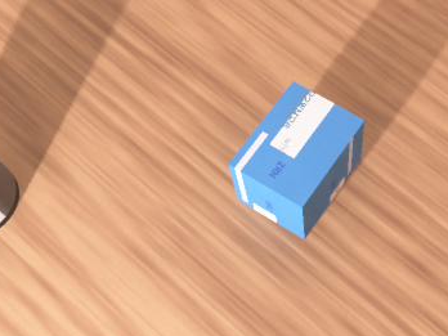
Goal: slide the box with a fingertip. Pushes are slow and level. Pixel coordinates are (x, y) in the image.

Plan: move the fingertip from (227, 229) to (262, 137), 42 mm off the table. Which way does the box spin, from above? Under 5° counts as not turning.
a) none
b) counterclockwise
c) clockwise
c
